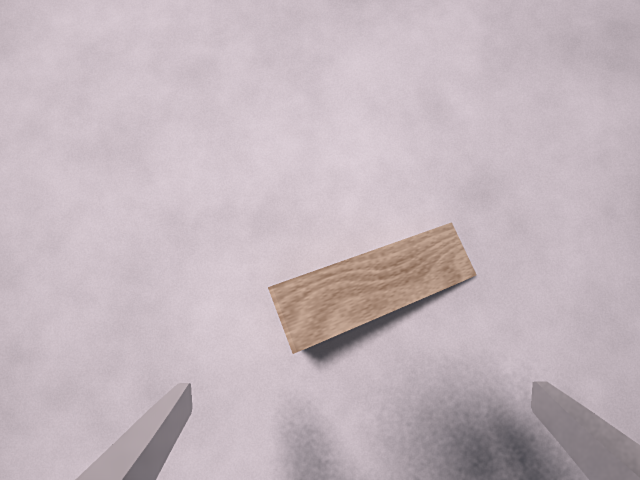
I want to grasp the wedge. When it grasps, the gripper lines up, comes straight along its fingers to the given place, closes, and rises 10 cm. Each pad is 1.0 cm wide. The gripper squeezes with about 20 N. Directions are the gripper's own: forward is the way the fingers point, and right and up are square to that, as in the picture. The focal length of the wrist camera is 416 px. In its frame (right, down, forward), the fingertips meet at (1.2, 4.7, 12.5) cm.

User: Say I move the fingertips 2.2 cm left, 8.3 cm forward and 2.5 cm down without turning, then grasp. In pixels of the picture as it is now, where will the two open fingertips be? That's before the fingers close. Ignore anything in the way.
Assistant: (203, 355) and (404, 354)

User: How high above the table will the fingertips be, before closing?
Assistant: 1.0 cm

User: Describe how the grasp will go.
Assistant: It slips out as the fingers close.
